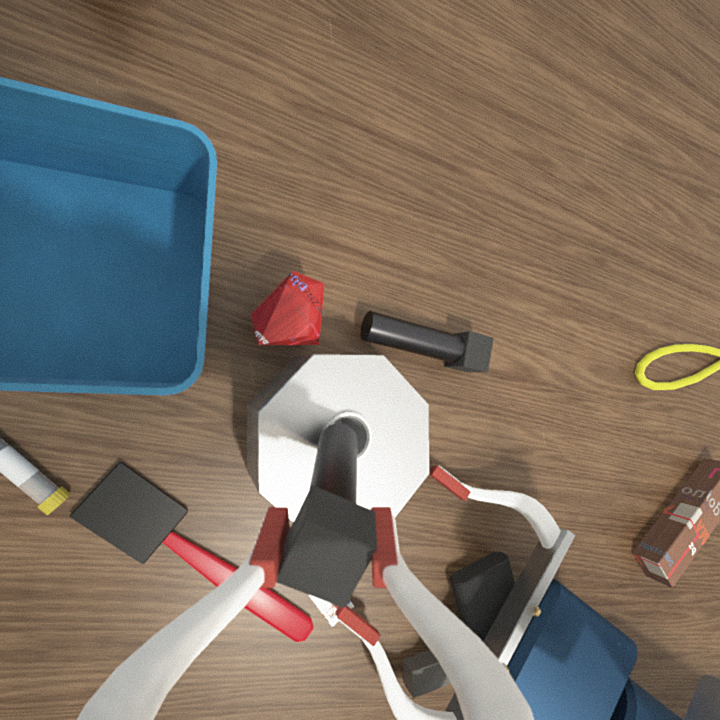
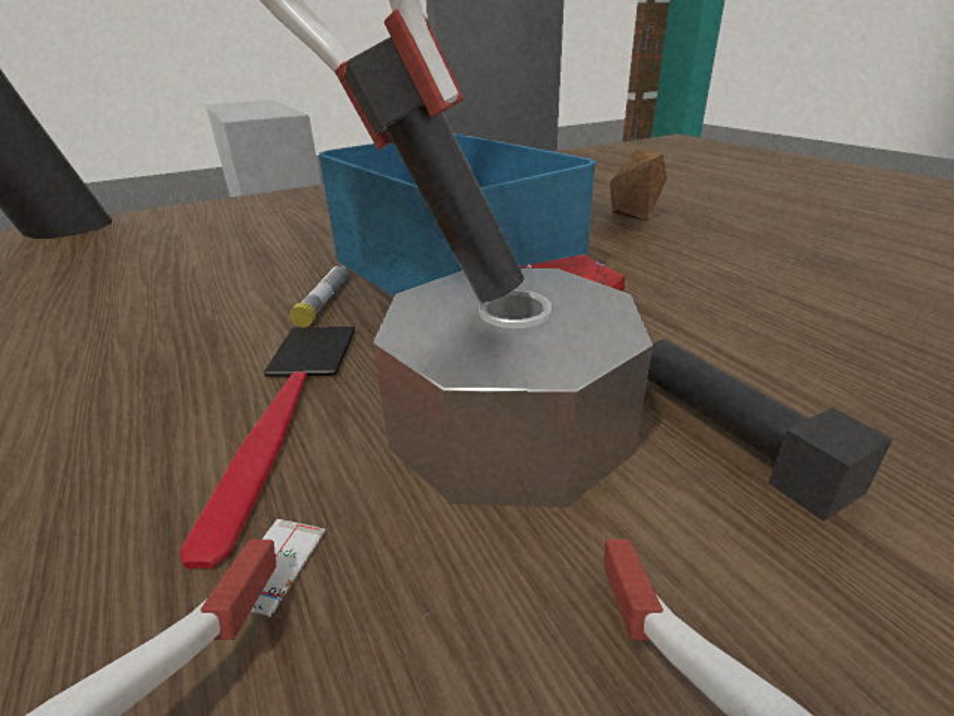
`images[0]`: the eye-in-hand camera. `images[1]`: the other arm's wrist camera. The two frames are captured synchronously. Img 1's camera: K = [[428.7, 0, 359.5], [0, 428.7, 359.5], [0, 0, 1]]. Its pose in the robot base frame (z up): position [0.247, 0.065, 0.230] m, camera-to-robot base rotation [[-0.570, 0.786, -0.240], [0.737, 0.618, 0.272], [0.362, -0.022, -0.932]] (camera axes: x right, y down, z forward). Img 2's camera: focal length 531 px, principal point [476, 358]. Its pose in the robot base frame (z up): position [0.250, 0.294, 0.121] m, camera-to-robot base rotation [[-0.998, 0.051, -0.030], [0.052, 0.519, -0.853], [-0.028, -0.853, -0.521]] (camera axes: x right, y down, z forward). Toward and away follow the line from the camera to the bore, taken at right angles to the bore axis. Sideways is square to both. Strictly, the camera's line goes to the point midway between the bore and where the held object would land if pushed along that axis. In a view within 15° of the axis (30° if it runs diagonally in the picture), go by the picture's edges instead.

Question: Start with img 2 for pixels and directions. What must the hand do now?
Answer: Swing the gripped peg's rear end 26° right and 4° to the near side, pivoting on its leading end. Move the gripped peg 4.6 mm right and 4.2 mm to the near side. Then push it straight in.
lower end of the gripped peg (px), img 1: [338, 441]
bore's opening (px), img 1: [348, 438]
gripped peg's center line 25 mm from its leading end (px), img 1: [335, 469]
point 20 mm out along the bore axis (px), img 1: [365, 445]
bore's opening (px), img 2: [515, 304]
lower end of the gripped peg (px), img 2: [501, 288]
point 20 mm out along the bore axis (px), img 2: [515, 245]
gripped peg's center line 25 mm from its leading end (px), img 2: [466, 220]
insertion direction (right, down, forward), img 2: [0.03, 0.85, 0.52]
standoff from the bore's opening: 3.9 mm
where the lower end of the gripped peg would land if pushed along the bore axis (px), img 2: [501, 299]
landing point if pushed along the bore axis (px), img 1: [335, 440]
